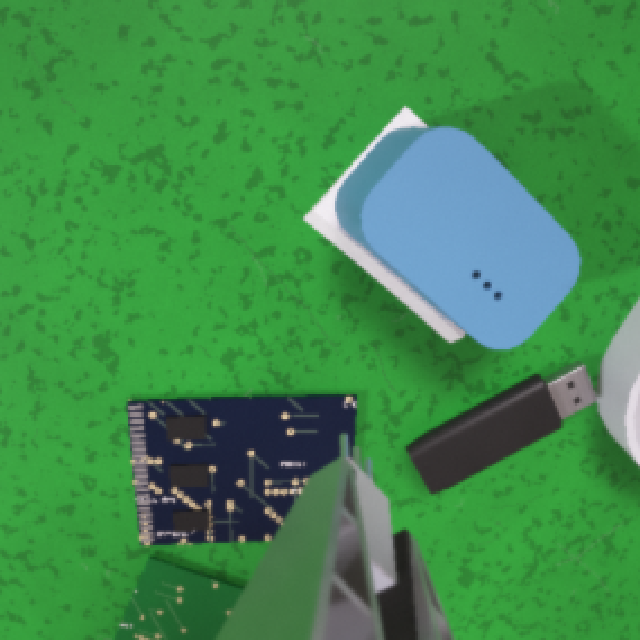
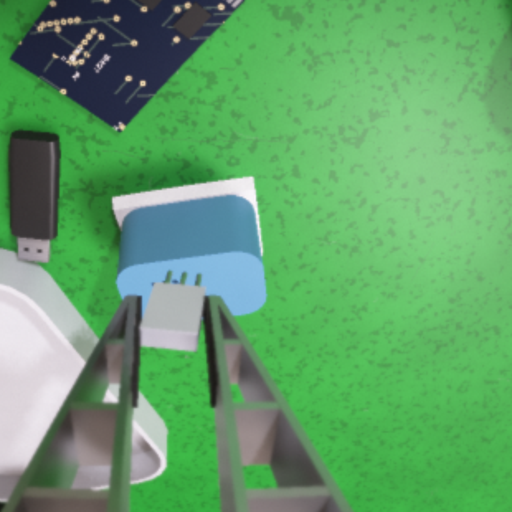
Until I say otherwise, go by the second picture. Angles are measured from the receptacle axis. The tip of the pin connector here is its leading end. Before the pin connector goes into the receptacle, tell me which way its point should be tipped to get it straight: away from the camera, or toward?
Toward

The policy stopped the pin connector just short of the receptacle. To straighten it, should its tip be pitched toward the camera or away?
Its tip should be pitched toward the camera.

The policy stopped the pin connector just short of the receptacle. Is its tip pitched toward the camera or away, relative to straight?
Its tip is pitched away from the camera.

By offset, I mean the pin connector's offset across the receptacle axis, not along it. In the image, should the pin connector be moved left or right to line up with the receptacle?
Left

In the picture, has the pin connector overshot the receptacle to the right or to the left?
It has overshot to the right.

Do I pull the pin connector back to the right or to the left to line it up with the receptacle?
left

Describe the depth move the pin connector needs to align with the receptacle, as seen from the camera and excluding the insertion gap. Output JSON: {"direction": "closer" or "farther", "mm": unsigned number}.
{"direction": "farther", "mm": 41.3}

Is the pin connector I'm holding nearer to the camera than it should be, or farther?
It's nearer than it should be.

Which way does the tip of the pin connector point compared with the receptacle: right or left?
Right

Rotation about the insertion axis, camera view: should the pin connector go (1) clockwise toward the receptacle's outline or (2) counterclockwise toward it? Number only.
2

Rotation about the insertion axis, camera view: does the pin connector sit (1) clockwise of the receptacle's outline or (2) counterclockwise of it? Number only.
1
